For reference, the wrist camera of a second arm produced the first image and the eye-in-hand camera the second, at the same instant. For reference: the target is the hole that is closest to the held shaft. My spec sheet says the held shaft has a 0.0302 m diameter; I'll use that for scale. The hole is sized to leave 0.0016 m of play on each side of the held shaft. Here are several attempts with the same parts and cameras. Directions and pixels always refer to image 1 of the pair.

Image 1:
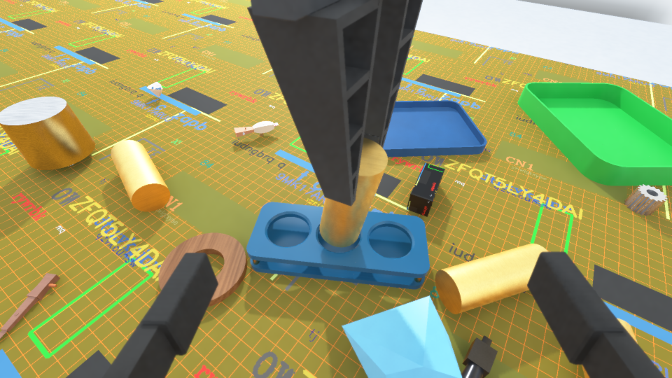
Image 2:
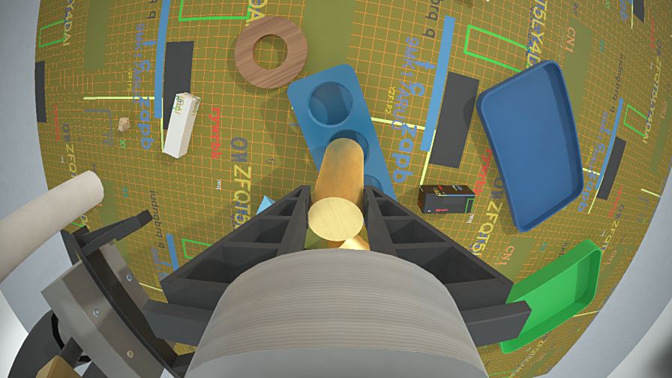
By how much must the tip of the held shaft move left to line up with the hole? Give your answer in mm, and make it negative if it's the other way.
0.1

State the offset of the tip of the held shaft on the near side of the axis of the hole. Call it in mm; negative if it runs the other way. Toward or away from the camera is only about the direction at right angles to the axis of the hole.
2.9

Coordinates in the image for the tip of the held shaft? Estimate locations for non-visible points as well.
(339, 229)

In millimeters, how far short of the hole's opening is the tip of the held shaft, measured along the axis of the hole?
9.0 mm

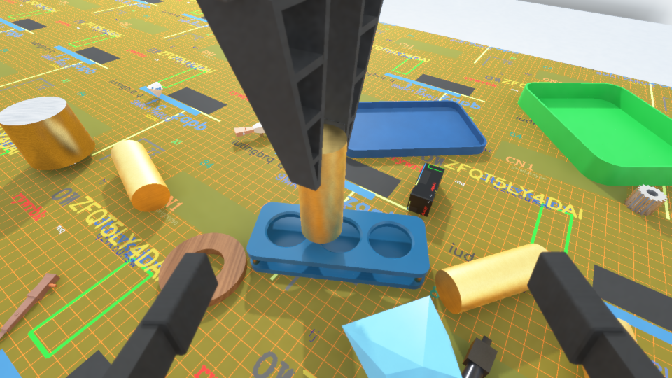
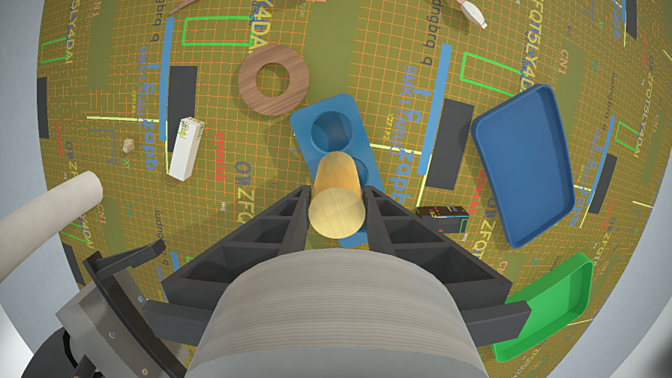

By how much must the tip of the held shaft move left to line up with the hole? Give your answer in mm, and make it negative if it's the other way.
-13.3

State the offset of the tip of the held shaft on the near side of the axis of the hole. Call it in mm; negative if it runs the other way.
3.4

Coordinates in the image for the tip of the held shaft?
(321, 227)

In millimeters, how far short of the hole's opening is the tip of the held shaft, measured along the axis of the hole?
11.9 mm

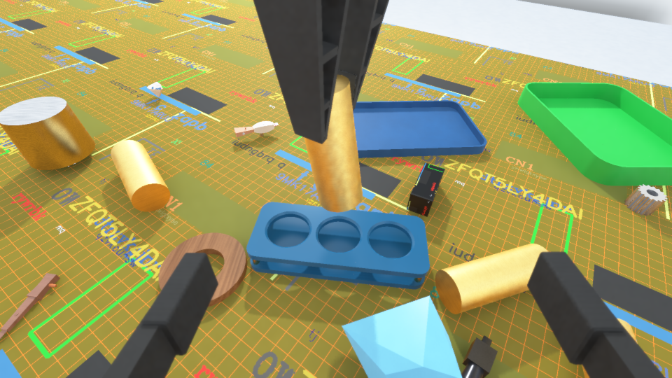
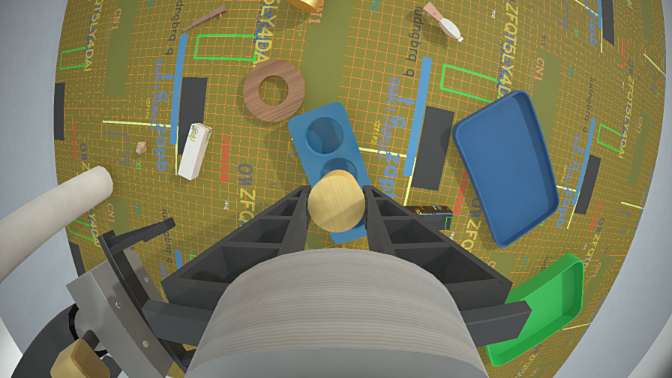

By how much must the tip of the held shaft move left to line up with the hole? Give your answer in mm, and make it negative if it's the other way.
-0.1

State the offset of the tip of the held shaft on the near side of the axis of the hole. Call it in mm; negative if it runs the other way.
-0.1

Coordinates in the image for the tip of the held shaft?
(340, 196)

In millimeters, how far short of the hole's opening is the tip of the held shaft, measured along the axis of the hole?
40.5 mm

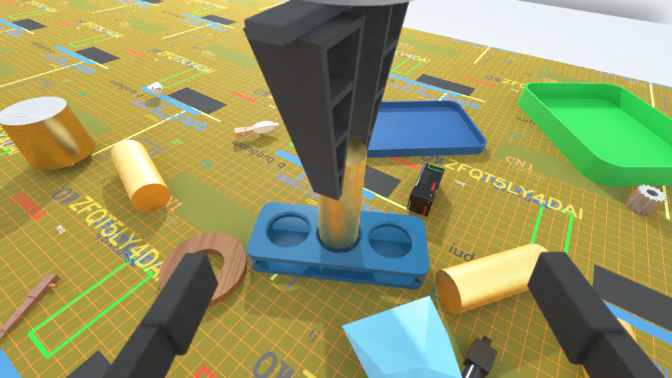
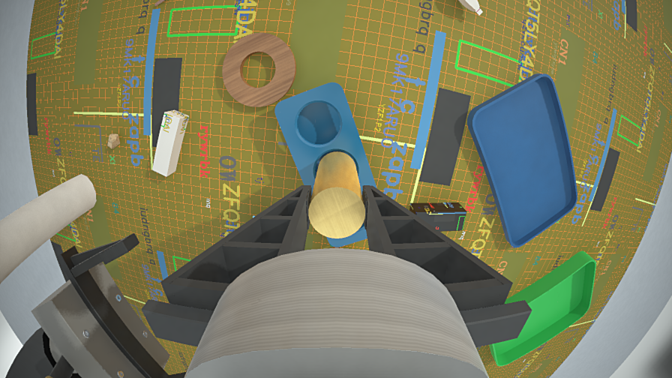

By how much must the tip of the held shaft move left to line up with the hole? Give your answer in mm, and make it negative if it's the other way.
-0.5

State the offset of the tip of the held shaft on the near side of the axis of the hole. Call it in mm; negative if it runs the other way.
-1.1

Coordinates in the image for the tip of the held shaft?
(338, 232)

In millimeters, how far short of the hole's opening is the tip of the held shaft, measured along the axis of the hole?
0.3 mm

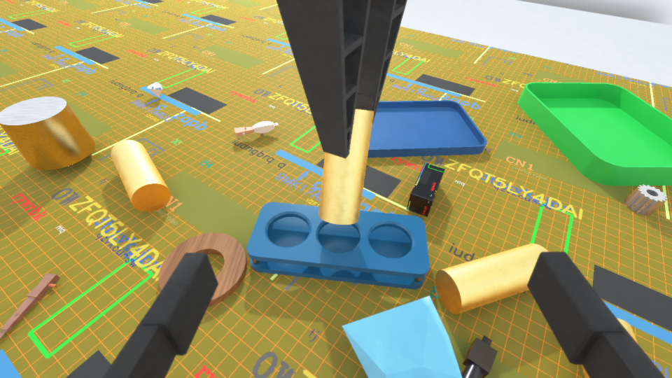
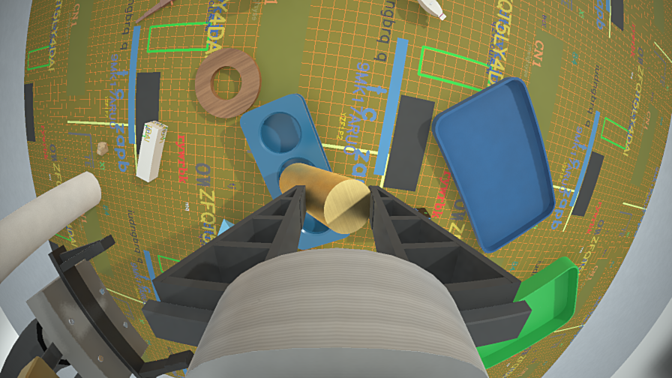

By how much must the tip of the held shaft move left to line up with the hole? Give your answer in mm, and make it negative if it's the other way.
-1.1

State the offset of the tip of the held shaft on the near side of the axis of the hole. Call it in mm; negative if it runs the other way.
-2.8

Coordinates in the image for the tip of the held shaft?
(338, 217)

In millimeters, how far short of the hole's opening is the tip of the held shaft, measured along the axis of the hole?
16.2 mm

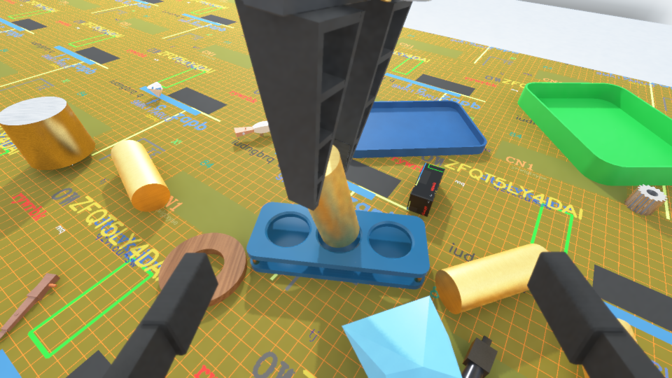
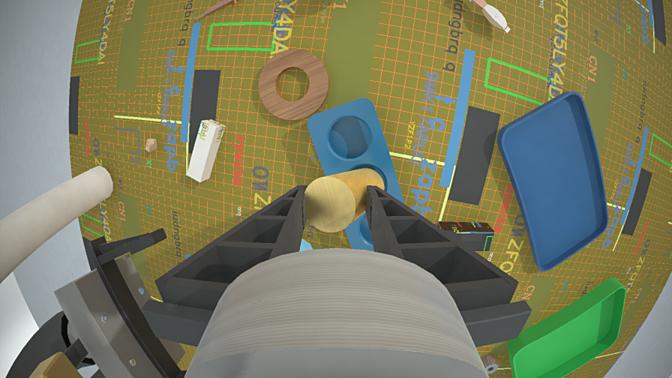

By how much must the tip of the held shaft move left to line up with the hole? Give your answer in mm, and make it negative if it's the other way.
0.4

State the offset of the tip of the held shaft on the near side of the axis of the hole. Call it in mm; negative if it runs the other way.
-0.4

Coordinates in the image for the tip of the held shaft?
(339, 229)

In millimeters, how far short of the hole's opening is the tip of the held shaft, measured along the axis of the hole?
4.1 mm
